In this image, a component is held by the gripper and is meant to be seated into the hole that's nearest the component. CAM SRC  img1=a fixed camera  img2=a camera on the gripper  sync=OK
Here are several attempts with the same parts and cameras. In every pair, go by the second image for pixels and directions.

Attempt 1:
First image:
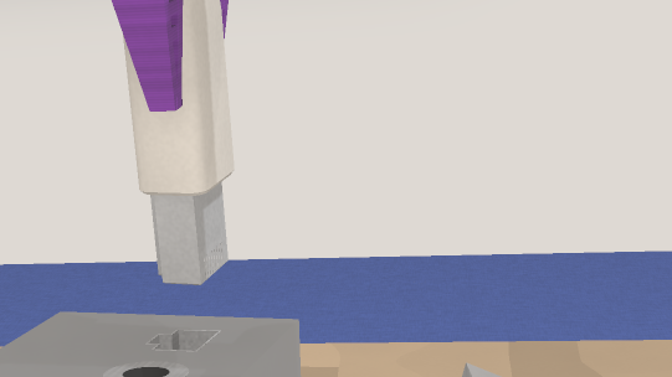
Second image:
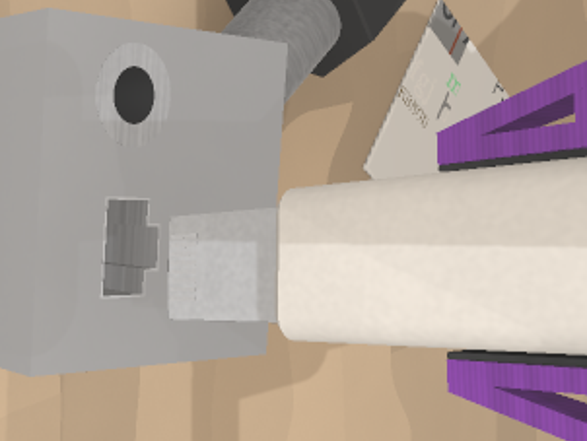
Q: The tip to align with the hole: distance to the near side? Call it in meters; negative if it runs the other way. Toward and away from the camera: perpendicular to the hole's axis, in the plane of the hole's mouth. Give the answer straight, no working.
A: -0.001
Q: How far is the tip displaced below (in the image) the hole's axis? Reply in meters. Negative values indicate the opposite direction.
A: 0.002
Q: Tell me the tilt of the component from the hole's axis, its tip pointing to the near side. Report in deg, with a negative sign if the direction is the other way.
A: -0.7
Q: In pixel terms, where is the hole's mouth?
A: (125, 247)
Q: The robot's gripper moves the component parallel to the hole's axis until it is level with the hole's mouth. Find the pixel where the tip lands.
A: (115, 261)

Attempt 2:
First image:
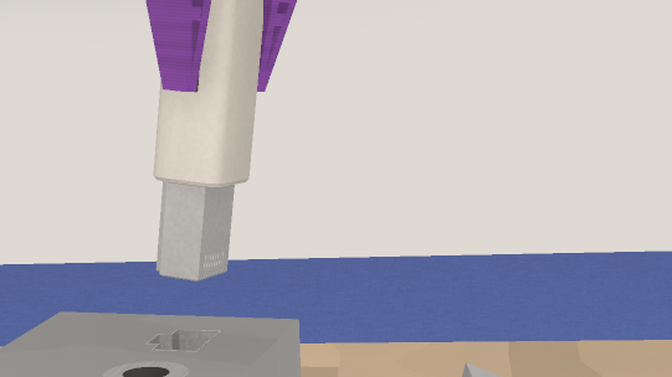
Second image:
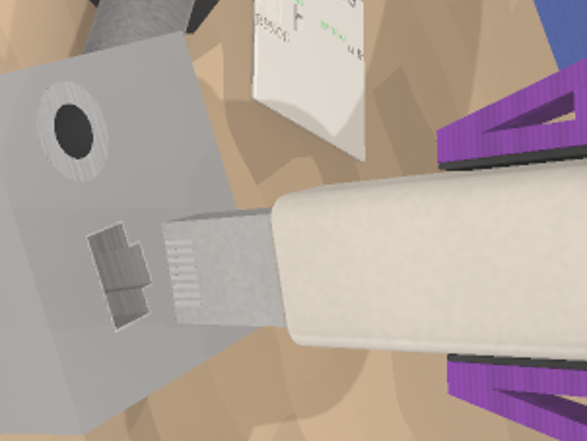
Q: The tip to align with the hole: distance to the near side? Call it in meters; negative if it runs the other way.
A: -0.002
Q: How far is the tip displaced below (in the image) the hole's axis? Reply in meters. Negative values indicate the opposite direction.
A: 0.000
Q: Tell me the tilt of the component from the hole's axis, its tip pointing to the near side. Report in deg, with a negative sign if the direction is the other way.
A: -5.4
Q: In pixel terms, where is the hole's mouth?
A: (118, 275)
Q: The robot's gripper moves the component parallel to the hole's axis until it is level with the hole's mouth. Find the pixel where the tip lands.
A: (110, 279)

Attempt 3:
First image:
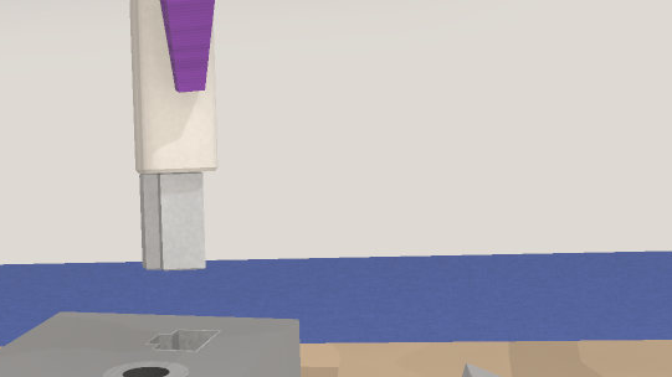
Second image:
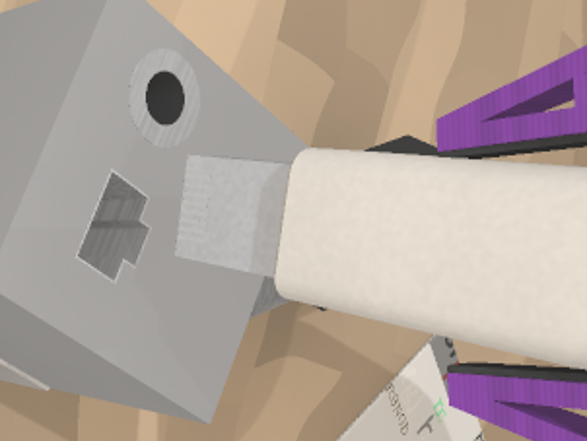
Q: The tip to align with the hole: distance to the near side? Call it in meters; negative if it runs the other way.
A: 0.001
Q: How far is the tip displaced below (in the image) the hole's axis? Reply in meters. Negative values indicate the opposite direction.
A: -0.002
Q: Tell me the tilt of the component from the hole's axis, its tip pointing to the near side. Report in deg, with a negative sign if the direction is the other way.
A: -2.6
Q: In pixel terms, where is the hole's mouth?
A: (113, 226)
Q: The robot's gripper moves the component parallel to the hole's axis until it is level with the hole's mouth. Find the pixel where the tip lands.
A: (118, 207)

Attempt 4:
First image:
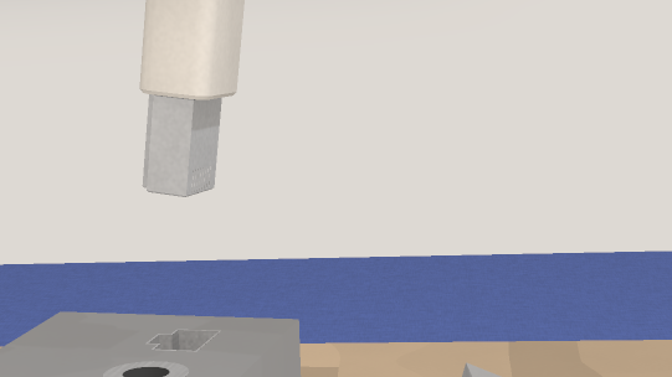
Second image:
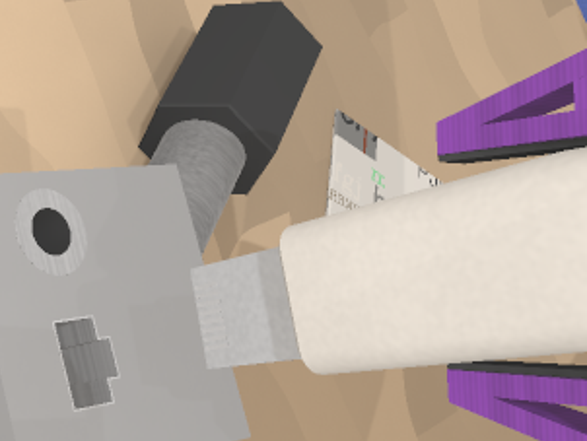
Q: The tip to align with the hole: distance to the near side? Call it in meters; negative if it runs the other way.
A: -0.001
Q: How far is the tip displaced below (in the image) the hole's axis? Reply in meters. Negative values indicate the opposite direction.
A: -0.002
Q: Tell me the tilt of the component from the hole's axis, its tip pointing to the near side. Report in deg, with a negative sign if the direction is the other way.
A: -7.1
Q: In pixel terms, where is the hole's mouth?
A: (83, 362)
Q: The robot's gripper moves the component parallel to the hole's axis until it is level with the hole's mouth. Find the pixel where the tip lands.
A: (75, 351)

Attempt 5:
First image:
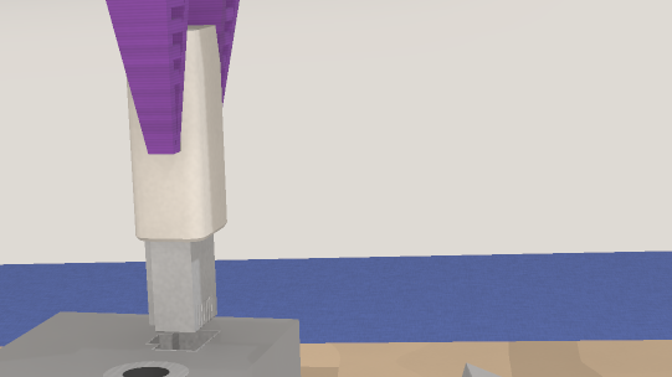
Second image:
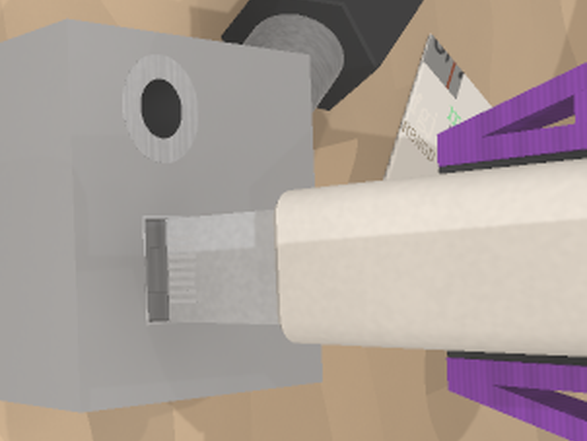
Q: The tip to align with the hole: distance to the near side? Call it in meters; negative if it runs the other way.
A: 0.000
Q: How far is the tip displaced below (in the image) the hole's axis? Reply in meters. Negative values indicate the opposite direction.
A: 0.000
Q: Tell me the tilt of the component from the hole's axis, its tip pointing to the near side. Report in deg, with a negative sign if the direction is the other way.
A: -0.3
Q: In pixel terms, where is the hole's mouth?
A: (167, 269)
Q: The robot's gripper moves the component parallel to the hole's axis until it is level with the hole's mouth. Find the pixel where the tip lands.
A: (166, 270)

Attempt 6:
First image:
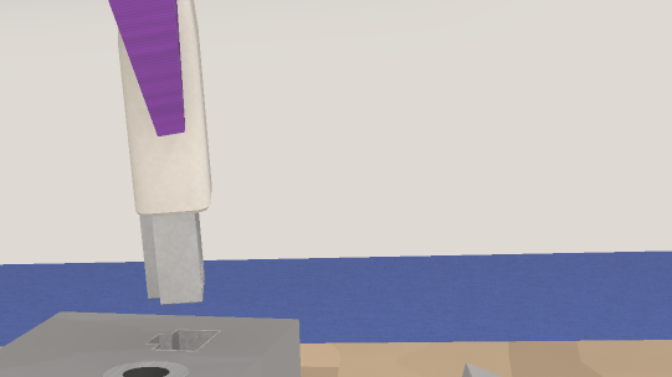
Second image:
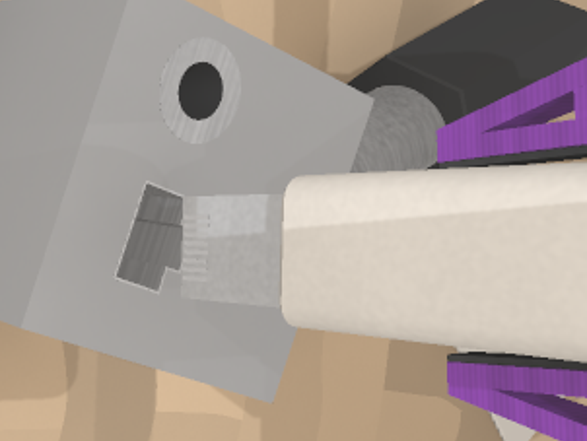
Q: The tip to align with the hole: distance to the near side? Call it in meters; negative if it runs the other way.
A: 0.000
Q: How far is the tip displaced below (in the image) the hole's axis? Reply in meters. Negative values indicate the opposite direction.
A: 0.000
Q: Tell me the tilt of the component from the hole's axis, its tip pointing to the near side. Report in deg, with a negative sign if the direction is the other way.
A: 0.9
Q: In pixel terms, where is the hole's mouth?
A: (152, 237)
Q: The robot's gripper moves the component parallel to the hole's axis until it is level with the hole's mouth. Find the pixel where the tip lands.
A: (153, 238)
